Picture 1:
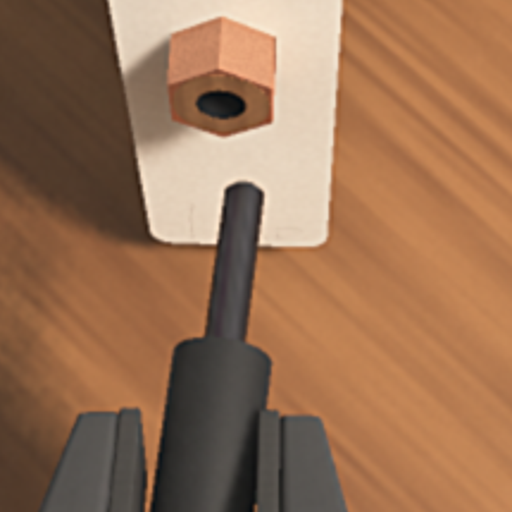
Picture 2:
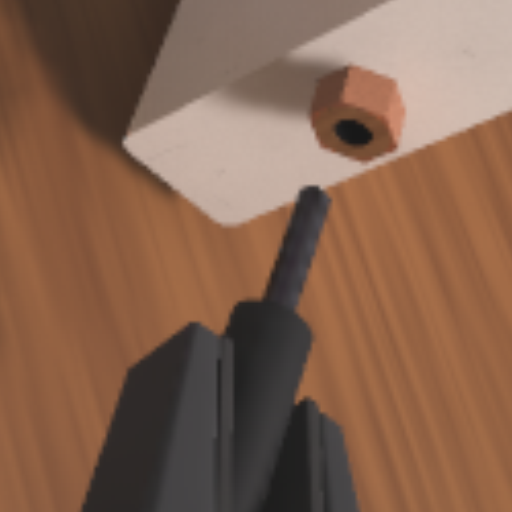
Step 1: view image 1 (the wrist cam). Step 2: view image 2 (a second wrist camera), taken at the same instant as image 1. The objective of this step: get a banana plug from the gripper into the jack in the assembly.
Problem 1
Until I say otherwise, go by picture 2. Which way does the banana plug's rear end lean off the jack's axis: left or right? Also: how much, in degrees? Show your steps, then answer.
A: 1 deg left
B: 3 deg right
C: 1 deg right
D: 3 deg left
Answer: Tip at (316, 193)
20 mm back along its center line: (266, 343)
If it were straight, that would be at (275, 350)
The difference has a component of 10.3 px left
At about 9.42 px/mm, that's 10.3 / 9.42 = 1.1 mm
Its rear end leans asin(1.1 / 20) = 3° that way, so its tip points right
Answer: D
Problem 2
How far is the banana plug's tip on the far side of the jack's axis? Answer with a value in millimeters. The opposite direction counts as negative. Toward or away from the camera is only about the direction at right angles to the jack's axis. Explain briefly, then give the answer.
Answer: Picture 2: tip at (316, 193), jack at (352, 132)
Picture 1: tip at (245, 188), jack at (221, 104)
Let g be the gap along the axis, d the offset away from picture 2's camera, and s the offset to the right in picture 2
s ≈ -2.4 mm
In picture 2 it looks 7.9 mm out along the axis: 0.8 g + 0.6 d + 0.01 s = 7.9
In picture 1 it looks 2.8 mm across the axis (right is positive): 0.66 d + 0.75 s = 2.8
Solving: g = 4.7 mm, d = 7.0 mm
Answer: +7.0
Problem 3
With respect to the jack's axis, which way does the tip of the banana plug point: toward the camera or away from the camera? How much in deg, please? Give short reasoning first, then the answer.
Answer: If it were straight, the banana plug would be seen about 56° from end-on
It's seen about 54° from end-on
Its rear end leans 56 - 54 = 2° toward the camera, so its tip points away from the camera
Answer: 2 deg away
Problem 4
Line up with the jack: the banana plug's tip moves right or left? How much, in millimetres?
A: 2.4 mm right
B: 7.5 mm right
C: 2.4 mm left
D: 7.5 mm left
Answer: A
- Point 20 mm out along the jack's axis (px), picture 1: (209, 299)
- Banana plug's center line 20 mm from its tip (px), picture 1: (219, 378)
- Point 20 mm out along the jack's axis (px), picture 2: (315, 284)
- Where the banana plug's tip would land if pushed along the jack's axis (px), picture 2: (324, 162)
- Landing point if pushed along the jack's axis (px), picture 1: (247, 147)
